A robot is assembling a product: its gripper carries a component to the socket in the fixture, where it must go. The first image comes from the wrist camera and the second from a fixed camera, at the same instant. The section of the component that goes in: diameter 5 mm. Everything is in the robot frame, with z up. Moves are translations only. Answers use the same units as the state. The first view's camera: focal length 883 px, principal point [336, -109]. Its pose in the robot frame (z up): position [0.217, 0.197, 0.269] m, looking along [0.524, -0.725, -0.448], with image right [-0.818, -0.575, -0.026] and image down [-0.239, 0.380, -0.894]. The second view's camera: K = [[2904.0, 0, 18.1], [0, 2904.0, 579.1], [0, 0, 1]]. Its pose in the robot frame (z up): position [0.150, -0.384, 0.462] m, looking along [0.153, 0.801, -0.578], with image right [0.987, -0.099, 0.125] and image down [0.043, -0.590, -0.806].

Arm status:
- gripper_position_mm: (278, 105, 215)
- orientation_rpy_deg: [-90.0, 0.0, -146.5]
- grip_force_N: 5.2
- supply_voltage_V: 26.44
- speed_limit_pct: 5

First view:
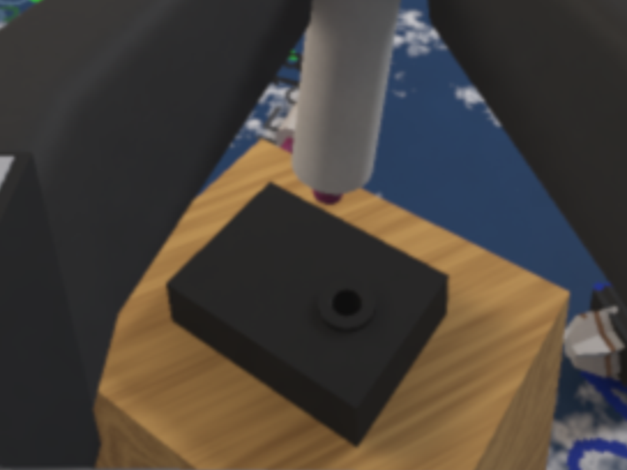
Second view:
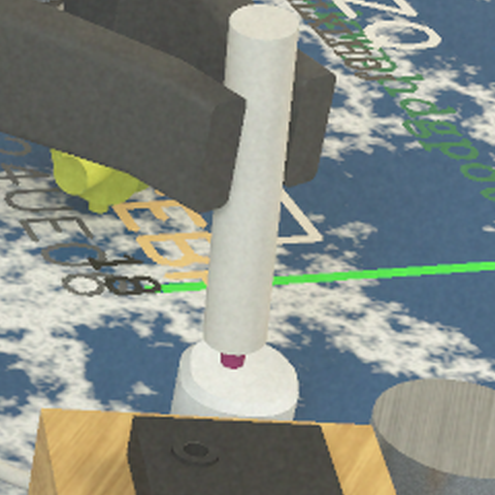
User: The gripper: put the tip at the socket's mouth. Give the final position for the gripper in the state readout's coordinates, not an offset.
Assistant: (274, 106, 193)
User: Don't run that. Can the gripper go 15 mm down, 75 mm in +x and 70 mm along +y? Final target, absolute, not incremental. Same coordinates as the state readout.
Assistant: (353, 175, 200)
